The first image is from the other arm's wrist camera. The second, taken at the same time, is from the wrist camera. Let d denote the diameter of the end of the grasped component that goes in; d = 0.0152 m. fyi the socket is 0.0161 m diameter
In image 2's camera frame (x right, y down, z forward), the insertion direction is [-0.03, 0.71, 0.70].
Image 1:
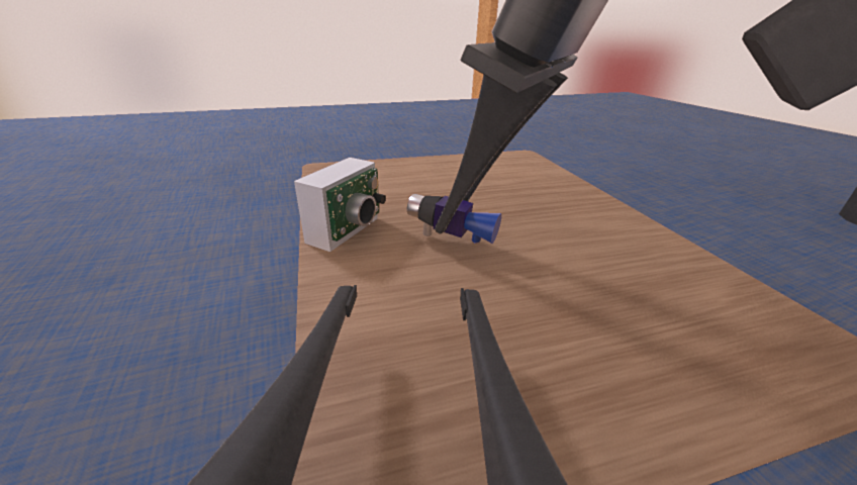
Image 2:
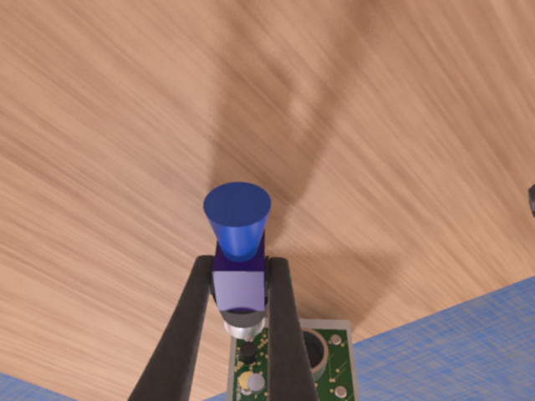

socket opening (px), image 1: (367, 211)
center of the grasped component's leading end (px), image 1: (411, 204)
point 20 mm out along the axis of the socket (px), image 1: (393, 218)
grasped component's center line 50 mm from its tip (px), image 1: (482, 224)
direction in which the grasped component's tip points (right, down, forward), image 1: [-0.90, -0.29, 0.33]
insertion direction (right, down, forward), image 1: [-0.89, -0.25, 0.38]
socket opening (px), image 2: (303, 349)
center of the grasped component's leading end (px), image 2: (244, 321)
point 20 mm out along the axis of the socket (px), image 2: (307, 323)
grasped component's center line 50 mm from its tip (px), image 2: (238, 226)
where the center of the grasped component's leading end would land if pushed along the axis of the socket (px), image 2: (244, 347)
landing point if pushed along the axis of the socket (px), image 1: (387, 198)
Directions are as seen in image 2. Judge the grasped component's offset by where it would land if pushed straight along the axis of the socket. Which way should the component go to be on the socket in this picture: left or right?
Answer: right
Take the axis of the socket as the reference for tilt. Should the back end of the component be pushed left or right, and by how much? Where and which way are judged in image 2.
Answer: Right, 1.9°
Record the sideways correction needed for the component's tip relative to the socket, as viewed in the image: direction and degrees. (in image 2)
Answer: Left, 1.9°
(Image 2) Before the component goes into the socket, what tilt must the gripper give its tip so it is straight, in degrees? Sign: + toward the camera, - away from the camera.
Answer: -3.1°
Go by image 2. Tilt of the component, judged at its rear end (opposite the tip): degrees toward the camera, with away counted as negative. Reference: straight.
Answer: -3.1°
